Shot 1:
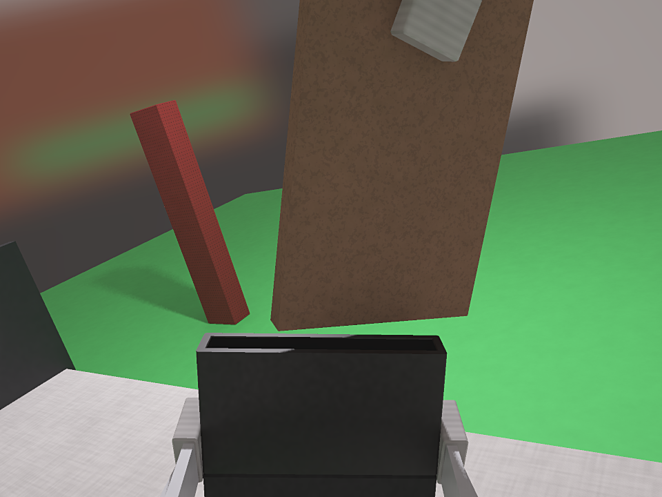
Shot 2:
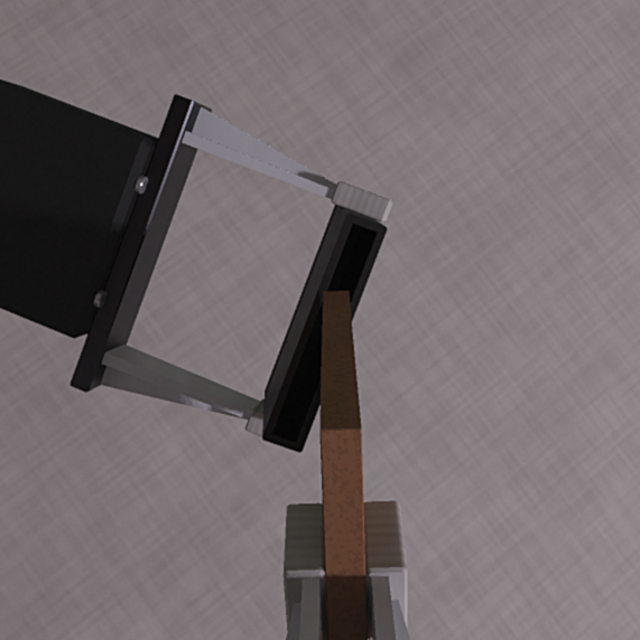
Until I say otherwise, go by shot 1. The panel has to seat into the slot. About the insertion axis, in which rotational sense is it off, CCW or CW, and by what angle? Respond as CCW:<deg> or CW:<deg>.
CCW:23

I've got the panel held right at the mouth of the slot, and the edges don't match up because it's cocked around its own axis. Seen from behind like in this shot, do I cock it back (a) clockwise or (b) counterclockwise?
a

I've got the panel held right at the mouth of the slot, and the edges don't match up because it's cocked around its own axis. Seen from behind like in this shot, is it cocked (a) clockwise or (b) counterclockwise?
b

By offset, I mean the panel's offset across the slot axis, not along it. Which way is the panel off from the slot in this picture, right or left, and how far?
Right, 14 mm

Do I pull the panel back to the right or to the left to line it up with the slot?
left

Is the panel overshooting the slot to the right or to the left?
right

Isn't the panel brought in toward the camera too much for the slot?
No

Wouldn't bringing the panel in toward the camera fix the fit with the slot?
Yes

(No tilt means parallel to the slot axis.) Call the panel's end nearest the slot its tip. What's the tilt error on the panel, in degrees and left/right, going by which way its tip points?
6° left

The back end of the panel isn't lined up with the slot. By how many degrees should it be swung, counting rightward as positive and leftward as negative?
-6°
